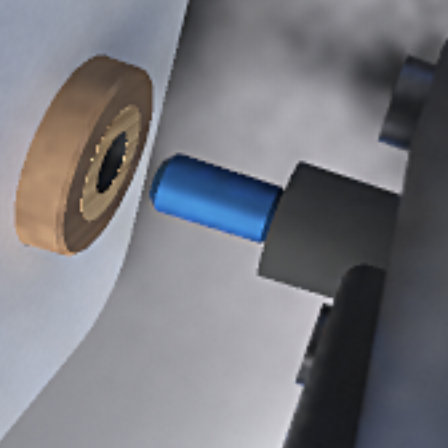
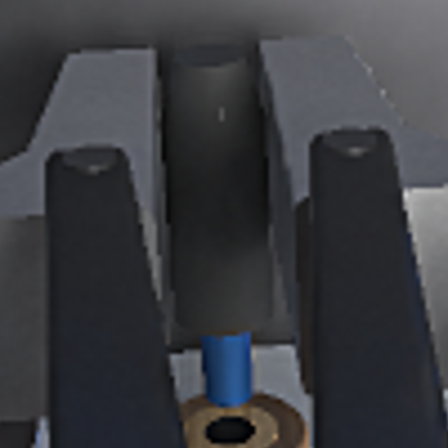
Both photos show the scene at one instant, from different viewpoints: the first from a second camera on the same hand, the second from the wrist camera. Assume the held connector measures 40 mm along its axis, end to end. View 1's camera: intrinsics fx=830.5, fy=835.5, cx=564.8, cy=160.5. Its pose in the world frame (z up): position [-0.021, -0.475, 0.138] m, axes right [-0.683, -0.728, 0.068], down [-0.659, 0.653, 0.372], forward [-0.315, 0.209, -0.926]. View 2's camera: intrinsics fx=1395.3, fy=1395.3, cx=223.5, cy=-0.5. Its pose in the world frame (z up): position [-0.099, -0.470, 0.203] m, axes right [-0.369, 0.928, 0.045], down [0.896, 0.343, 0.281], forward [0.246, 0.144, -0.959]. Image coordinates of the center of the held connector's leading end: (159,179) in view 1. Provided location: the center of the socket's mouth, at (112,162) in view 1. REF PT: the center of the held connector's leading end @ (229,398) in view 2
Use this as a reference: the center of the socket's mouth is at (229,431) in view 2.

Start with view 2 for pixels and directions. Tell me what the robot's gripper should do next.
It's lined up and straight, so guide it straight in.
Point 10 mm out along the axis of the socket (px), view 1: (225,198)
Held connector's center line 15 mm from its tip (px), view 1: (322,231)
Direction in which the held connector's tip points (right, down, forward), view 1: [-0.92, -0.33, -0.19]
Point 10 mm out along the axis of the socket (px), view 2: (225,351)
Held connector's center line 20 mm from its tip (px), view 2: (219,235)
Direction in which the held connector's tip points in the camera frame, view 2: [0.05, 0.96, 0.29]
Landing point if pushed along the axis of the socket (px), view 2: (231,431)
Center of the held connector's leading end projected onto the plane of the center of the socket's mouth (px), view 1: (111,164)
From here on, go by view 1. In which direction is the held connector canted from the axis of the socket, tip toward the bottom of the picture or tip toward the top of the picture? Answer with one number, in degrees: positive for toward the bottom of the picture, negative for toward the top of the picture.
-0.3
